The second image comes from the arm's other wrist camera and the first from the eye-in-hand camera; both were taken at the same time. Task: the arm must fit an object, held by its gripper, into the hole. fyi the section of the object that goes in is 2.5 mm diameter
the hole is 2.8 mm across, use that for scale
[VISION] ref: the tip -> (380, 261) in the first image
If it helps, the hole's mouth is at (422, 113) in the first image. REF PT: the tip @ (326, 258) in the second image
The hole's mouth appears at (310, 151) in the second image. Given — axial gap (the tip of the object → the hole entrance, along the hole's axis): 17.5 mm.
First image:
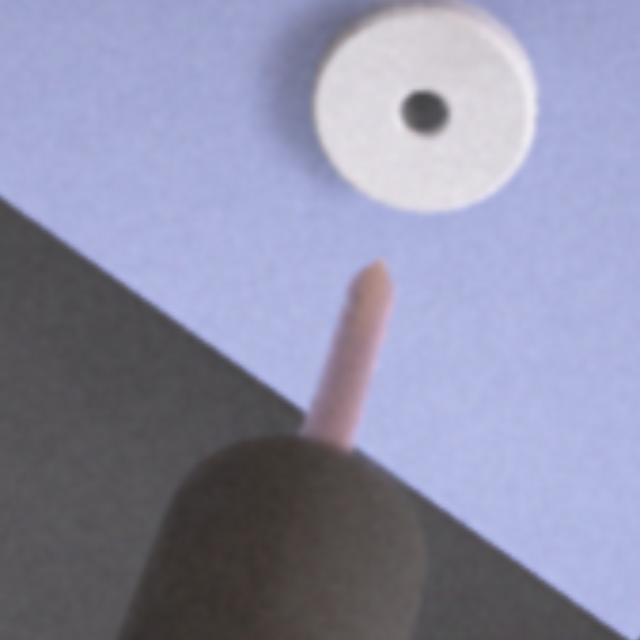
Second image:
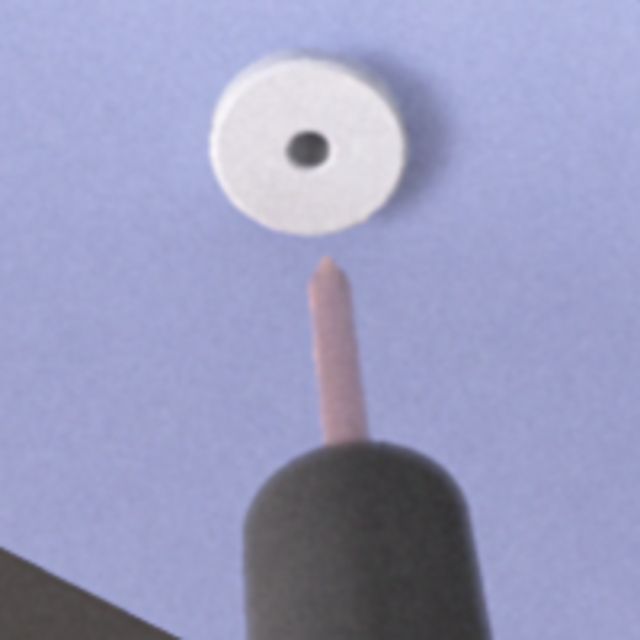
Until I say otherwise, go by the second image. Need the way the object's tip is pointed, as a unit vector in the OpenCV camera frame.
[-0.23, -0.49, 0.84]
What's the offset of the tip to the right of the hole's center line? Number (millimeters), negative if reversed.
0.9
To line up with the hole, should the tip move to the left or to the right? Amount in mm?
0.9 mm left
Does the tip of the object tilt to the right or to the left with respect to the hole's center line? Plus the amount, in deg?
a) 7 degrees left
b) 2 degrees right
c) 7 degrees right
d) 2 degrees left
d
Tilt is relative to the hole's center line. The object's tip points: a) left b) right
a
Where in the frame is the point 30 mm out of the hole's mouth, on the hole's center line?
(312, 373)
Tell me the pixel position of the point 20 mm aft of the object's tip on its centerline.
(346, 433)
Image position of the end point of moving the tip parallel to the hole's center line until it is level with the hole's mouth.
(324, 139)
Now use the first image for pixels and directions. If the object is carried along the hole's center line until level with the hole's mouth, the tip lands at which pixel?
(405, 127)
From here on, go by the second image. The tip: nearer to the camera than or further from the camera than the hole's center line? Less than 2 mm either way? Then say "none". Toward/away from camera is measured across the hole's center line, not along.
none
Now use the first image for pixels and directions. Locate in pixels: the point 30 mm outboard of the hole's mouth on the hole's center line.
(378, 359)
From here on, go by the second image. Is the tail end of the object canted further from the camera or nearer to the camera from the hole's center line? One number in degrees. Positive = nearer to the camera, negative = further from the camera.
-1
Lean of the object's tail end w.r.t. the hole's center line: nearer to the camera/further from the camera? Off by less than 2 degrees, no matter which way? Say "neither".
neither
